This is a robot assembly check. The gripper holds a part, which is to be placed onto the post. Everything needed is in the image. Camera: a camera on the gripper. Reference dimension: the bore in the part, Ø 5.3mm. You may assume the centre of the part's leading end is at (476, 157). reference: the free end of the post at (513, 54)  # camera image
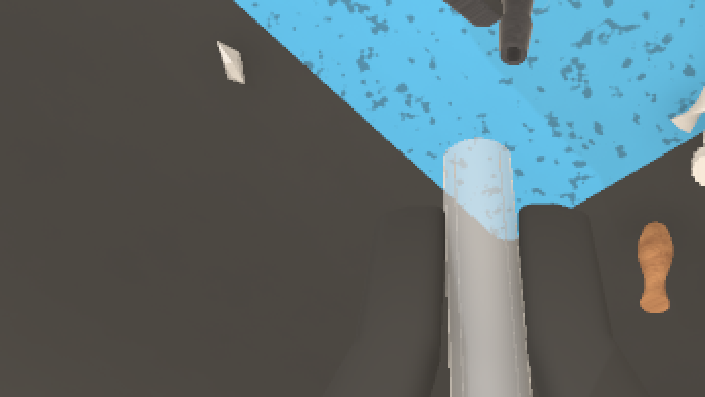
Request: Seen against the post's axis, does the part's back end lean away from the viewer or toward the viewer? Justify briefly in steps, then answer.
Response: Leading end at (476, 157)
20 mm back along its center line: (486, 322)
If it were straight, that would be at (457, 305)
The difference has a component of 18.6 px away from the viewer
At about 5.74 px/mm, that's 18.6 / 5.74 = 3.2 mm
Its back end leans asin(3.2 / 20) = 9° that way, so its leading end points toward the viewer
=> Away
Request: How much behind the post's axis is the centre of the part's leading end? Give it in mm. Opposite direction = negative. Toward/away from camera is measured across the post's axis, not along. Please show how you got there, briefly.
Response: Leading end at (476, 157), post at (513, 54)
Gap along the axis ≈ 21.0 mm
Pushed straight on, it lands at (490, 48)
Its miss has a component of 3.8 px toward the viewer
Scale that way ≈ 6.16 px/mm
Offset = 3.8 / 6.16 = 0.6 mm
=> -0.6
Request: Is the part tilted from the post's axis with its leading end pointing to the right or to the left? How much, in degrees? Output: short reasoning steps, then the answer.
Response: Leading end at (476, 157)
20 mm back along its center line: (486, 322)
If it were straight, that would be at (457, 305)
The difference has a component of 30.9 px to the right
At about 10.39 px/mm, that's 30.9 / 10.39 = 3.0 mm
Its back end leans asin(3.0 / 20) = 9° that way, so its leading end points to the left
=> Left, 9 degrees
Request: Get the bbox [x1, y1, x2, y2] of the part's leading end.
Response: [443, 136, 510, 176]
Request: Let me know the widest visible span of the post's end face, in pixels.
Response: 28 px
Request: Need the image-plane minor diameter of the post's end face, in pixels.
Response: 23 px
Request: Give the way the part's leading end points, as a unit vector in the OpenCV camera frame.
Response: [-0.05, -0.83, 0.55]
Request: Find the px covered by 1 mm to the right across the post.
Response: 7.4
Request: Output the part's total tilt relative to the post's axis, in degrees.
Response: 13 degrees
